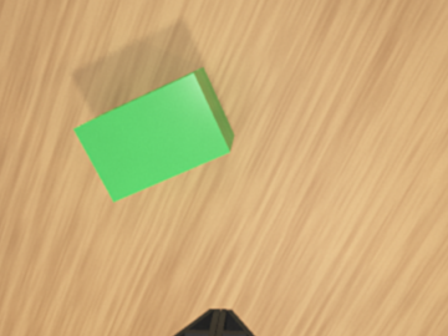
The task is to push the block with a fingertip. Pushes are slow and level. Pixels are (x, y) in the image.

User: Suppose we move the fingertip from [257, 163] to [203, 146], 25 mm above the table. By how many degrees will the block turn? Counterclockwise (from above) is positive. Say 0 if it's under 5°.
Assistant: 17
